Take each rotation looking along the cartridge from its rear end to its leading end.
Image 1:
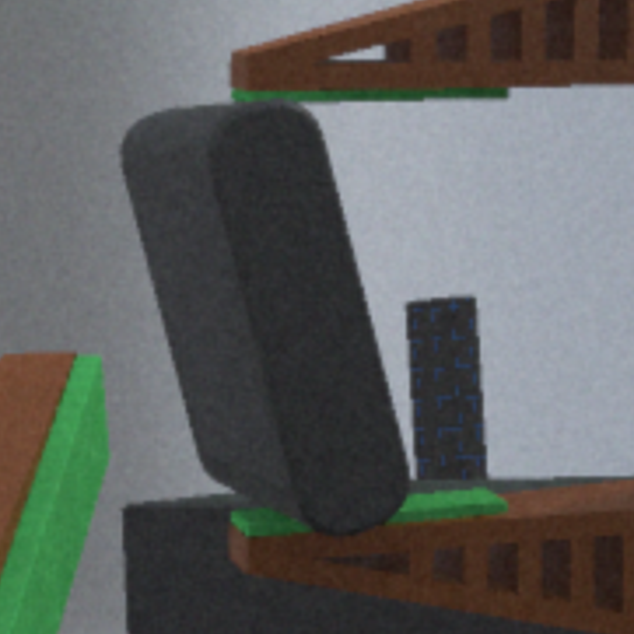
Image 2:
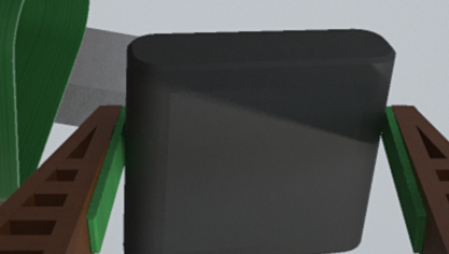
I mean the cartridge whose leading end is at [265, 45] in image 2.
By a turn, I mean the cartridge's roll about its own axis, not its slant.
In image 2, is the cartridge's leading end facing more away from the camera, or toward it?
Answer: toward

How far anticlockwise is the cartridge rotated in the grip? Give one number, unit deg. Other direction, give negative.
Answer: -14

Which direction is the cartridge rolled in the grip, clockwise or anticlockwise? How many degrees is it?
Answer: clockwise, 14°
